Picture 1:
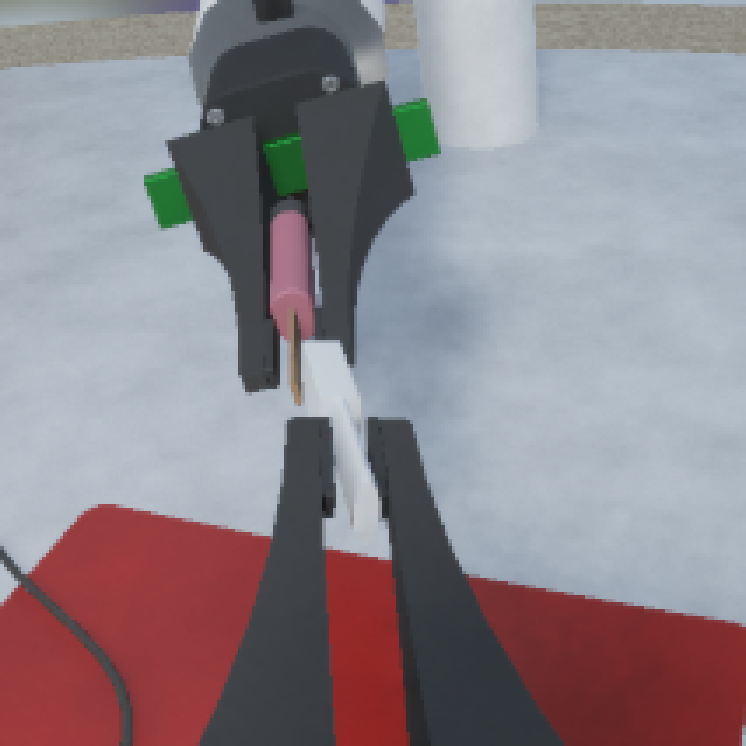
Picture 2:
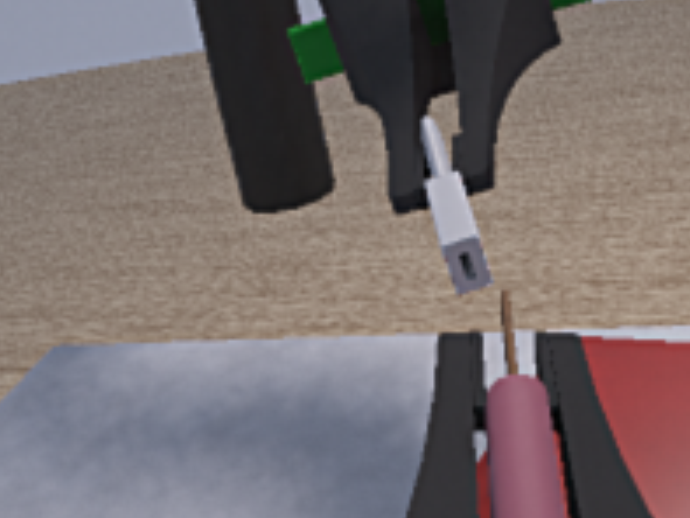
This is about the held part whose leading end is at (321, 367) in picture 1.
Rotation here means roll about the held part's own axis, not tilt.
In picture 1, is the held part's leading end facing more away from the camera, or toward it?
away
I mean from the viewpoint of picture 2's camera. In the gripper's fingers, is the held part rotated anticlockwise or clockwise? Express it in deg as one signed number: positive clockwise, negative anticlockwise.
0
